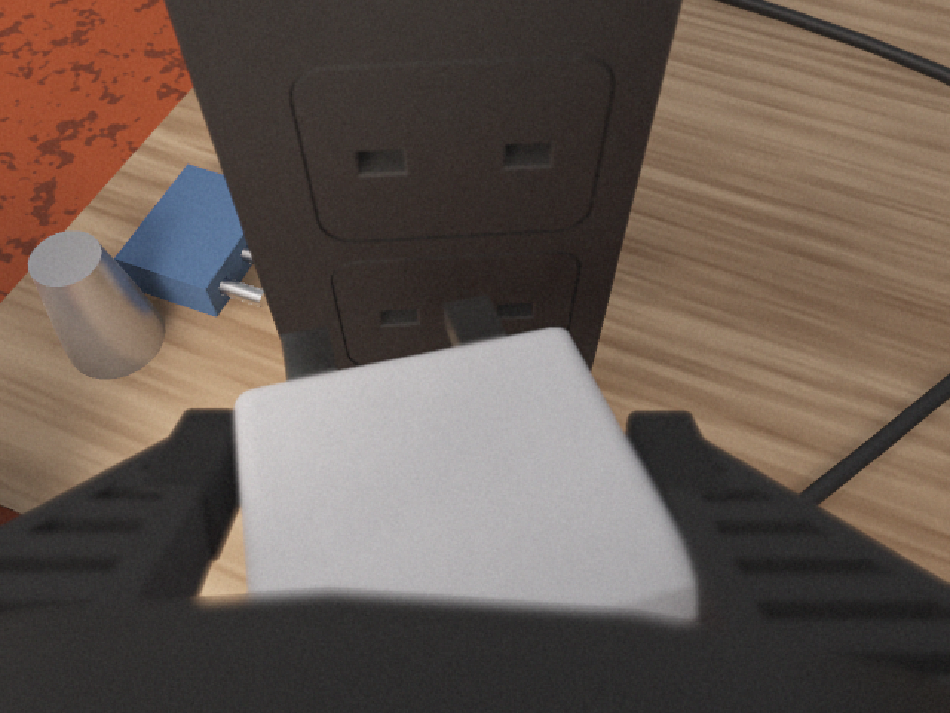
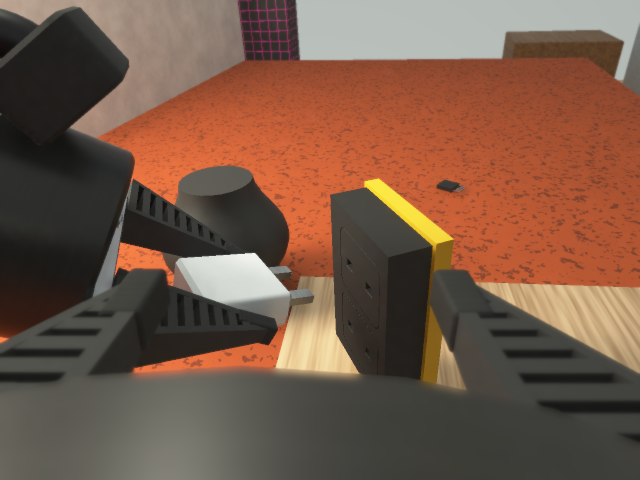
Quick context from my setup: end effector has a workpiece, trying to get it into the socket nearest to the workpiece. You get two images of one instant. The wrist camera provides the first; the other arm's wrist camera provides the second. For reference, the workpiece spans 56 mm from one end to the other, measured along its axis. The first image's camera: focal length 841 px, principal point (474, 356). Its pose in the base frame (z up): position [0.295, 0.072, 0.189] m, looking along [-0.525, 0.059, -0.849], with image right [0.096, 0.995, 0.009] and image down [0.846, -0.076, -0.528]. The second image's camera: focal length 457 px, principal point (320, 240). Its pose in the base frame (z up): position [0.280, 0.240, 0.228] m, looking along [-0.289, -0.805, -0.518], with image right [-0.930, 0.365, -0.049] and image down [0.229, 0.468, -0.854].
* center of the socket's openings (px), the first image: (455, 159)
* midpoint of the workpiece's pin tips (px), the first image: (387, 323)
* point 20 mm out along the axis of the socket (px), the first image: (464, 265)
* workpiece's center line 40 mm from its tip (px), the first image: (458, 563)
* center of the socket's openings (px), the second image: (358, 276)
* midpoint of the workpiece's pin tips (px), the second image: (299, 283)
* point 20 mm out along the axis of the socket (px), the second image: (319, 286)
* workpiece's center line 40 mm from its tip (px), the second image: (221, 292)
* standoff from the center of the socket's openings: 26.4 mm
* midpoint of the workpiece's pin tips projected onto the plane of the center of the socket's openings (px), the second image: (349, 270)
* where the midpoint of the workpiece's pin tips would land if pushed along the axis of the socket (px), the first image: (383, 180)

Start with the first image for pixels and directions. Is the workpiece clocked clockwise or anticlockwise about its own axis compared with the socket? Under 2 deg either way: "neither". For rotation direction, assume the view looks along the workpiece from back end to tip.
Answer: neither

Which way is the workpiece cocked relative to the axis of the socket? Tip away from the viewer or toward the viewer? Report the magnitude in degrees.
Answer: away, 17 deg

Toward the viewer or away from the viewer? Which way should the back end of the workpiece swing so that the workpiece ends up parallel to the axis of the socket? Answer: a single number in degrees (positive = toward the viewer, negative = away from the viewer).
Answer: -17

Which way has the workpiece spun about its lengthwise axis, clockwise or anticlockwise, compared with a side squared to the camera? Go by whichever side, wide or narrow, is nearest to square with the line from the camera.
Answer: clockwise

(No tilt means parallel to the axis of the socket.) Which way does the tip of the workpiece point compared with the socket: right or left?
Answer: Left

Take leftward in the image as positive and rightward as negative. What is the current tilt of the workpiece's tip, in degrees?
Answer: 10°

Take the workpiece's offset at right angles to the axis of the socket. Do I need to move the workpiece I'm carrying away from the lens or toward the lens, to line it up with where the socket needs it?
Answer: I need to move it toward the lens.
